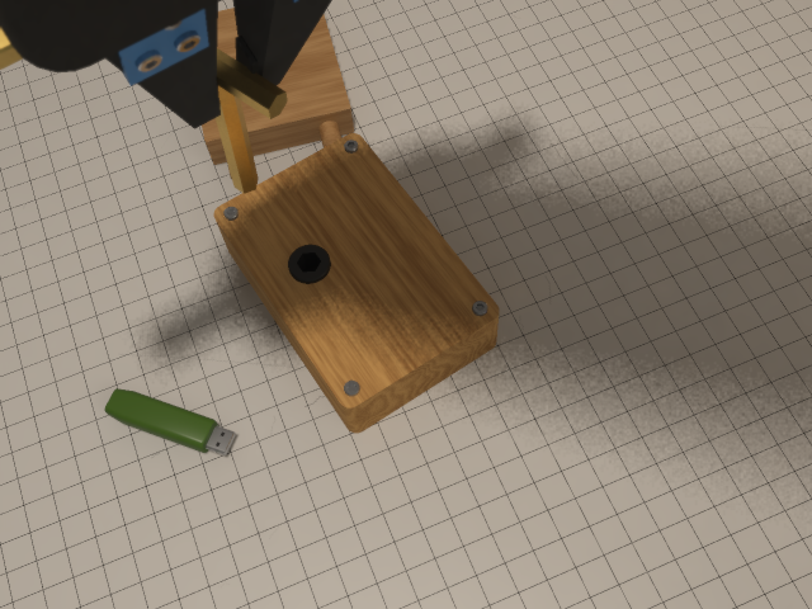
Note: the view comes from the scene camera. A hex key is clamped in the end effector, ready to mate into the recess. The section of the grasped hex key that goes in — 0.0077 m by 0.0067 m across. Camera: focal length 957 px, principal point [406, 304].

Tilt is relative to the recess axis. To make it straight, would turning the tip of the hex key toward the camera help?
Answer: Yes
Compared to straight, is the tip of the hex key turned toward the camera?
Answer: No
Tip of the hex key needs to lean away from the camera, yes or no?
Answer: No
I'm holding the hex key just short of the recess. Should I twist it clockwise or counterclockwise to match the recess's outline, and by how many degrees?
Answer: Clockwise, 20.4 degrees.
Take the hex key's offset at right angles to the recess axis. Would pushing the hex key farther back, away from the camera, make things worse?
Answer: Yes
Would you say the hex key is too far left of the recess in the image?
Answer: Yes
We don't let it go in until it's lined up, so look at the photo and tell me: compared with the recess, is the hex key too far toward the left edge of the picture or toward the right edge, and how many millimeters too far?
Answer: Toward the left edge, 11.5 mm
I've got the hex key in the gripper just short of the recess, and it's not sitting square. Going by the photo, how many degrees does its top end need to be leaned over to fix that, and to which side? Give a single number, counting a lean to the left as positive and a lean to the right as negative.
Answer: 2.7°
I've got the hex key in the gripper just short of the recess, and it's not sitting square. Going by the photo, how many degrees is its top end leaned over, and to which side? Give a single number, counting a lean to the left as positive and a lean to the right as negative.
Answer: -2.7°
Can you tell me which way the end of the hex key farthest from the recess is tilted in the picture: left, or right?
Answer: Right
